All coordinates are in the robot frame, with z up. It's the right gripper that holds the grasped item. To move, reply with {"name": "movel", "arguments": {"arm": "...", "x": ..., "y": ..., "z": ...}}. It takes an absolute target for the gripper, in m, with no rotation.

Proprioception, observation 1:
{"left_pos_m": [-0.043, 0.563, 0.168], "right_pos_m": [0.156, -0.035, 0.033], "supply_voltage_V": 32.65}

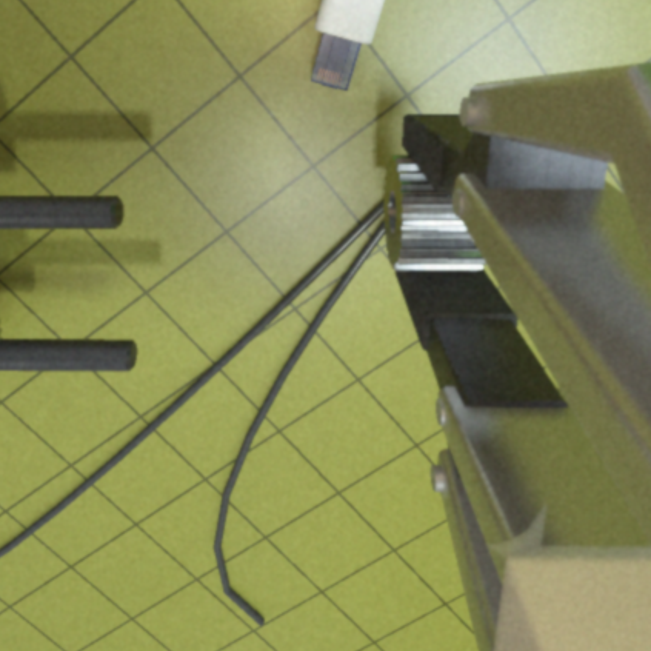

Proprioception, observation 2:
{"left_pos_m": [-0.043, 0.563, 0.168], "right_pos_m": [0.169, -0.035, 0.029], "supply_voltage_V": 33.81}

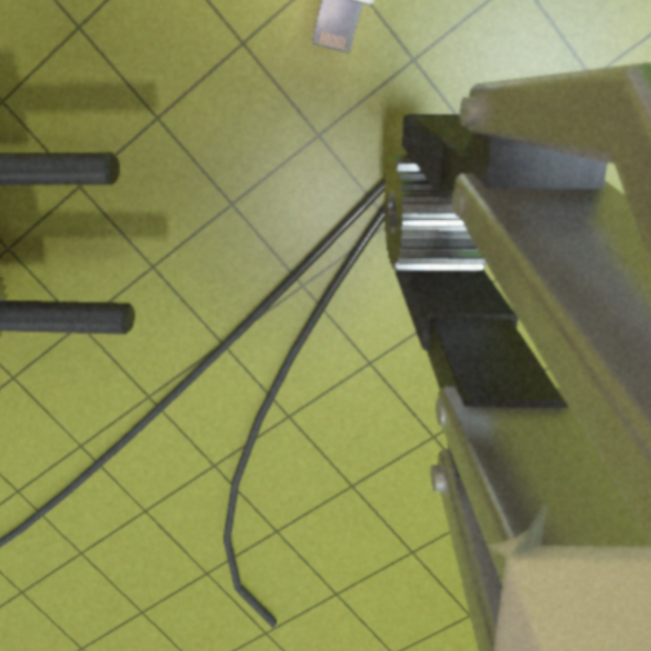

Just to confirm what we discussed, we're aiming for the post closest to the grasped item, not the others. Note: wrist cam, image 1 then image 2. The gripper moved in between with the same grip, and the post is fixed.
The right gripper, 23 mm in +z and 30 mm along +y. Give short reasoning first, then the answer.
Now at [0.169, -0.035, 0.029]
Move by [0.000, 0.030, 0.023]
x: 0.169 + 0.000 = 0.169
y: -0.035 + 0.030 = -0.005
z: 0.029 + 0.023 = 0.052
=> {"name": "movel", "arguments": {"arm": "right", "x": 0.169, "y": -0.005, "z": 0.052}}
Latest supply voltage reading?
33.81 V
